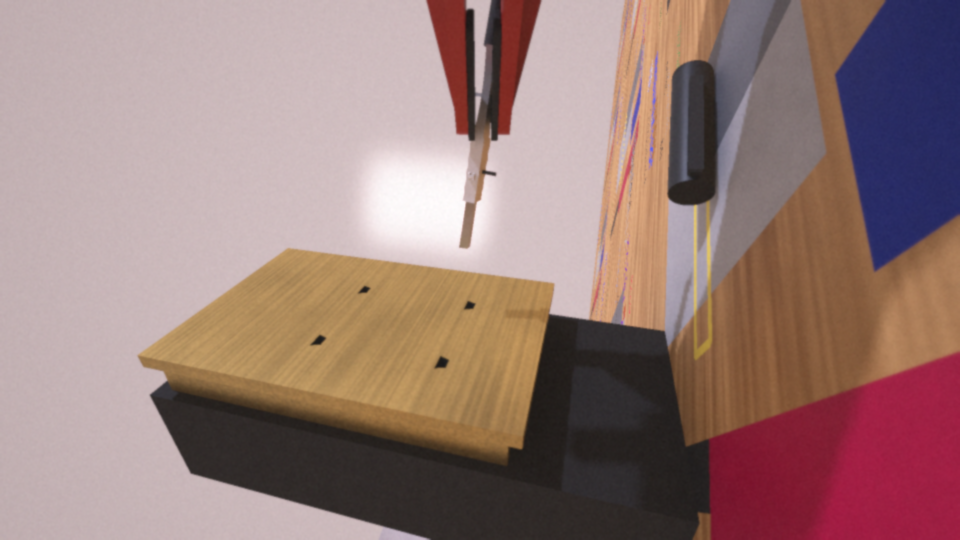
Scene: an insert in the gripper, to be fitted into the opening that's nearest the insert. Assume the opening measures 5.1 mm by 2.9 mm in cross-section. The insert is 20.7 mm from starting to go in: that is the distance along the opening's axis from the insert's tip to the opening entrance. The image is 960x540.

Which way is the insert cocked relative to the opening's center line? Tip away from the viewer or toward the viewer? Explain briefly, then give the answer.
If it were straight, the insert would be seen about 63° from end-on
It's seen about 74° from end-on
Its rear end leans 74 - 63 = 11° away from the viewer, so its tip points toward the viewer
=> toward

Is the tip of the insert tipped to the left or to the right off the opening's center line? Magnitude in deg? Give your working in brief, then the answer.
Tip at (465, 247)
50 mm back along its center line: (492, 62)
If it were straight, that would be at (461, 59)
The difference has a component of 31.7 px to the right
At about 4.03 px/mm, that's 31.7 / 4.03 = 7.9 mm
Its rear end leans asin(7.9 / 50) = 9° that way, so its tip points to the left
=> left, 9°

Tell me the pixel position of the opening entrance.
(470, 305)

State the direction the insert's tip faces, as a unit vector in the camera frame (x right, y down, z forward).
[-0.15, 0.93, 0.33]

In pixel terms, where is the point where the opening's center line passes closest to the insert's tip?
(469, 247)

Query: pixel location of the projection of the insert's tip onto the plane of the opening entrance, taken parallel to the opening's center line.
(465, 305)
